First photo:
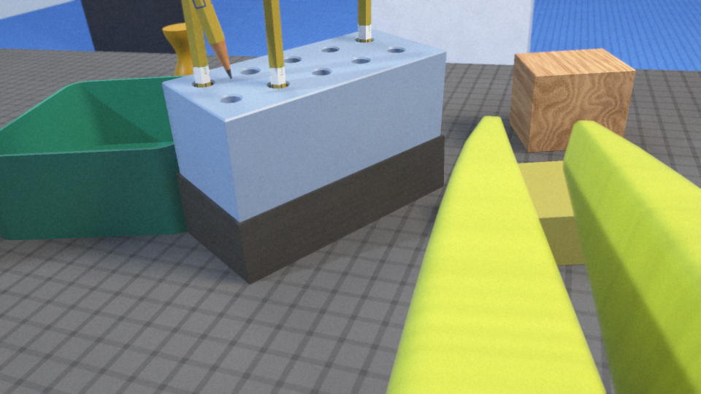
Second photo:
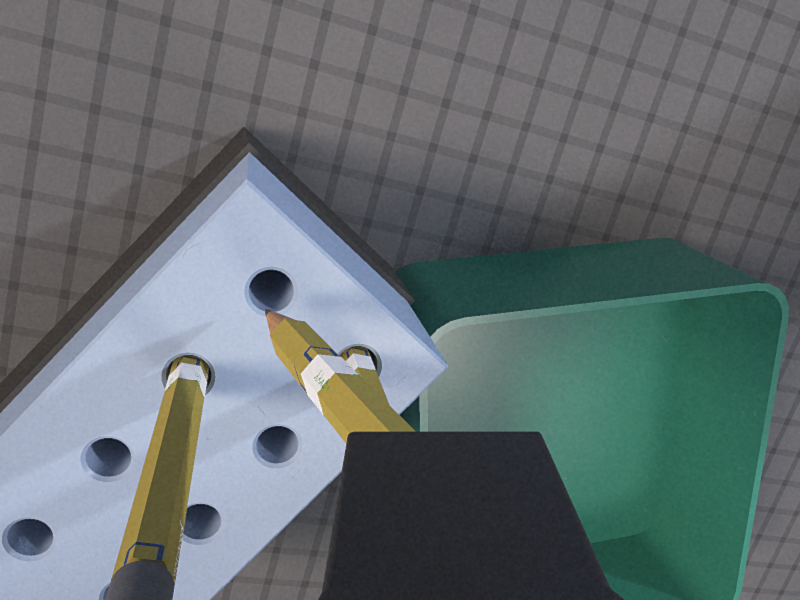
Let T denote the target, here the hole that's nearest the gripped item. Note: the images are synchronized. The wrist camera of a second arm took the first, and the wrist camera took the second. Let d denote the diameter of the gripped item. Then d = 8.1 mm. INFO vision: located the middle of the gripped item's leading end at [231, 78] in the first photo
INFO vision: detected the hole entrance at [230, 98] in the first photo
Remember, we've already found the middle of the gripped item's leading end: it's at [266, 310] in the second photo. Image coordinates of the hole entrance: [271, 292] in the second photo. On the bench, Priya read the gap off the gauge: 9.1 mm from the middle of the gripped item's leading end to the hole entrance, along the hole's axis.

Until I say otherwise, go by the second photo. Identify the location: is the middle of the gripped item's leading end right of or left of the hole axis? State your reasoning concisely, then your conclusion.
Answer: Leading end at [266, 310], hole at [271, 292]
Gap along the axis ≈ 9.1 mm
Pushed straight in, it lands at [266, 297]
Its miss has a component of 5.7 px left
Scale that way ≈ 4.71 px/mm
Offset = 5.7 / 4.71 = 1.2 mm
Answer: Left

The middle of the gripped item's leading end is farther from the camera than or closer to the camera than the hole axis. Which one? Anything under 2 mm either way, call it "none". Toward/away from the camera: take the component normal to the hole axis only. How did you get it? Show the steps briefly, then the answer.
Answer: The second photo: leading end at [266, 310], hole at [271, 292]
The first photo: leading end at [231, 78], hole at [230, 98]
Let g be the gap along the axis, d the offset away from the second photo's camera, and s the offset to the right in the second photo
s ≈ -1.2 mm
In the second photo it looks 3.7 mm out along the axis: 0.28 g + 0.96 d + 0.01 s = 3.7
In the first photo it looks 8.8 mm out along the axis: 0.93 g + 0.35 d + 0.11 s = 8.8
Solving: g = 9.2 mm, d = 1.2 mm
Answer: none

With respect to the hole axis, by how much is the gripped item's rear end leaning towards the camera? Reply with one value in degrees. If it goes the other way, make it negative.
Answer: 0

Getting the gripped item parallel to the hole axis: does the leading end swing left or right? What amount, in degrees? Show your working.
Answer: Leading end at [266, 310]
50 mm back along its center line: [353, 409]
If it were straight, that would be at [271, 420]
The difference has a component of 83.6 px right
At about 7.05 px/mm, that's 83.6 / 7.05 = 11.9 mm
Its rear end leans asin(11.9 / 50) = 14° that way, so its leading end points left
Answer: Right, 14°
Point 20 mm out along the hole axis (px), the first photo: [224, 55]
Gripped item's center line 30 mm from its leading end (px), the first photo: [205, 12]
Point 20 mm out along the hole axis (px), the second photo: [273, 322]
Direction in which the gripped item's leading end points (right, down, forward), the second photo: [-0.41, -0.27, 0.87]
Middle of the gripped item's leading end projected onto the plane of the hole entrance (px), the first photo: [233, 97]

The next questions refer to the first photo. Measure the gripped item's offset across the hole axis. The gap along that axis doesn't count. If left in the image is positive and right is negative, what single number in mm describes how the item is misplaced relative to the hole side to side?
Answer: -1.5 mm

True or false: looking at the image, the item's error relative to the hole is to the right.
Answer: True

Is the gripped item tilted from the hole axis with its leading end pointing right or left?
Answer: Right

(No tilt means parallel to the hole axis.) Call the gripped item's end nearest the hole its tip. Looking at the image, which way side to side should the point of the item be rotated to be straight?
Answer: Left
